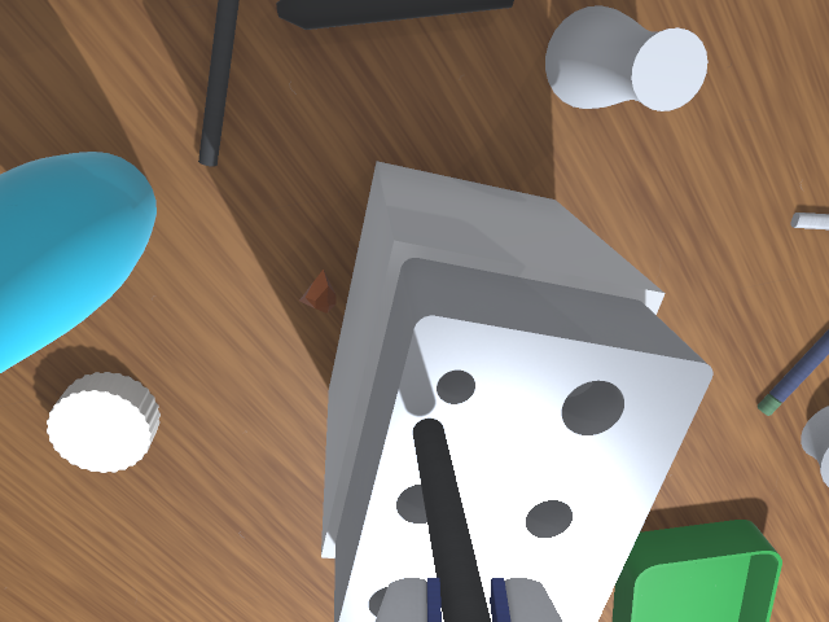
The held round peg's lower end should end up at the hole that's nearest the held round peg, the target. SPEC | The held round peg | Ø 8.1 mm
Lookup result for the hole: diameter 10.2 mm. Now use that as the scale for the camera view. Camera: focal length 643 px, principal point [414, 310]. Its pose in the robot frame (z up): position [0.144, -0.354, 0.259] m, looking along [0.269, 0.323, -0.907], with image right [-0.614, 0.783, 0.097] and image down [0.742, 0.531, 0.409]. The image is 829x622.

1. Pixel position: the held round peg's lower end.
[428, 430]
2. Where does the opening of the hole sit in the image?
[456, 387]
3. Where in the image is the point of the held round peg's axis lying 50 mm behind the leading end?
[459, 584]
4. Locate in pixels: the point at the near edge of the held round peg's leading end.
[424, 417]
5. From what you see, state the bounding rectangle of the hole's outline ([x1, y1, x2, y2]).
[436, 370, 475, 404]
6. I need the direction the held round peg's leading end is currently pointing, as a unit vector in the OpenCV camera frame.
[-0.10, -0.40, 0.91]
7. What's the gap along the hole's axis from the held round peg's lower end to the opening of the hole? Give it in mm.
4 mm
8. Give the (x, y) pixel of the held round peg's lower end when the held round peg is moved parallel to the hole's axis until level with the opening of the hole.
[426, 421]
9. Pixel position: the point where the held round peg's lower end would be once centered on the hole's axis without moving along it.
[458, 395]
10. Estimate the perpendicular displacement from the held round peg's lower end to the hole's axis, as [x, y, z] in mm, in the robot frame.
[-12.6, -0.2, 0.0]
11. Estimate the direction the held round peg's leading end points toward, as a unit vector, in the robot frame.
[0.01, 0.01, -1.00]
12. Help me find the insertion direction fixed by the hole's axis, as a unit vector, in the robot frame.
[0.00, 0.00, -1.00]
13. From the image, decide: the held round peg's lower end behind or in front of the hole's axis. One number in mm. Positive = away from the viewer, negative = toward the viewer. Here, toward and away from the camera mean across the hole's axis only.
8
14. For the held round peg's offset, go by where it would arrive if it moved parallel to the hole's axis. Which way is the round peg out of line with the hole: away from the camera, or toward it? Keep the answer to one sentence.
It is out of line away from the camera.
